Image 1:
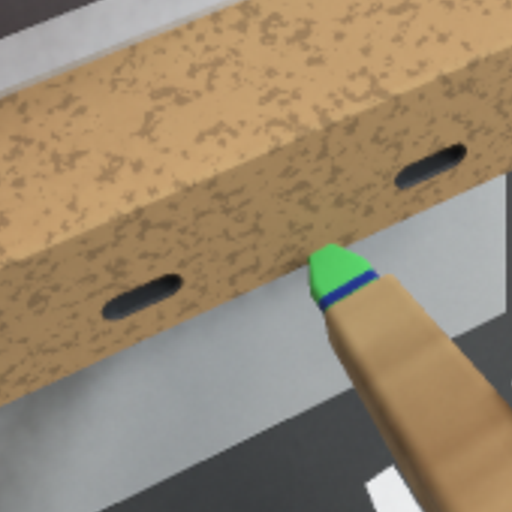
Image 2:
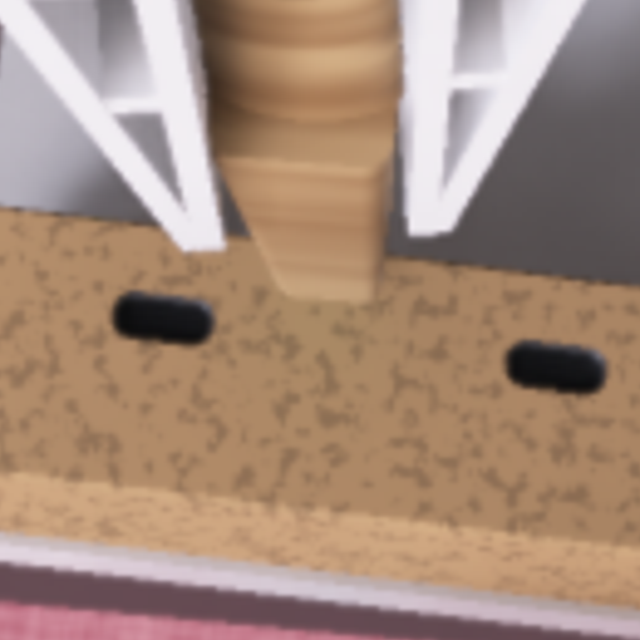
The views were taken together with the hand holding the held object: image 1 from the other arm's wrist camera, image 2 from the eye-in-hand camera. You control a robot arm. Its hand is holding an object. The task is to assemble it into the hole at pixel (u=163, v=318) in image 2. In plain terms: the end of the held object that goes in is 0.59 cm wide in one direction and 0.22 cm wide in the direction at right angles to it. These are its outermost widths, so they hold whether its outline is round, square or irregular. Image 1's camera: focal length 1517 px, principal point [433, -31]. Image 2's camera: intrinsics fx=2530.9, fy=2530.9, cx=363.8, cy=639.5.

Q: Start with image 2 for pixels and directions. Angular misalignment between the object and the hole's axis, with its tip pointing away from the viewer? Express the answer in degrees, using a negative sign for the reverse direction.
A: +1
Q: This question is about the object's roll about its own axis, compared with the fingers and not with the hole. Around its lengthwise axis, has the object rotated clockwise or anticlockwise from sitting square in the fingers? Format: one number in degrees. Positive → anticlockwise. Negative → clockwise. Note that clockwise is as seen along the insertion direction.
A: -10
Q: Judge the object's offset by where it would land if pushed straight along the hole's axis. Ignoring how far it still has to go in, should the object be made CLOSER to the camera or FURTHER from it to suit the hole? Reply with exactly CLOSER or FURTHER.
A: CLOSER
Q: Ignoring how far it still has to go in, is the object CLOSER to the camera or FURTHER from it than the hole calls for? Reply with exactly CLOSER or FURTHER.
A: FURTHER
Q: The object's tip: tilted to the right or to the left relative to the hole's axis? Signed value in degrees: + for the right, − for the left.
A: +6
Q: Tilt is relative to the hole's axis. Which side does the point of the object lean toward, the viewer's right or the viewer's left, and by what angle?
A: The viewer's right, 6°
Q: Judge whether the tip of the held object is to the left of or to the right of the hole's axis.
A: right
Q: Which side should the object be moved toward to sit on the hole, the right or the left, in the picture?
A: left
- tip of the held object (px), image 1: [320, 252]
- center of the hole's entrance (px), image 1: [431, 166]
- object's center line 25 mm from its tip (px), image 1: [475, 471]
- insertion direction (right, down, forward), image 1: [-0.46, -0.65, 0.60]
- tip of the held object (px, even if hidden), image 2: [339, 289]
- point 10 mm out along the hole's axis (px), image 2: [159, 268]
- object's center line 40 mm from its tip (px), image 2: [298, 45]
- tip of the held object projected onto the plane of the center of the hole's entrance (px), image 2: [338, 295]
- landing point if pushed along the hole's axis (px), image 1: [314, 240]
